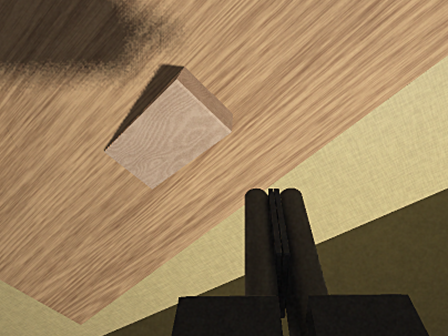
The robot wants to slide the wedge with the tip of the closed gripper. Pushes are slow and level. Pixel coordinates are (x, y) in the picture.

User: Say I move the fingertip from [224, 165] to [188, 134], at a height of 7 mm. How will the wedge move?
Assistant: It slides along with almost no turn.
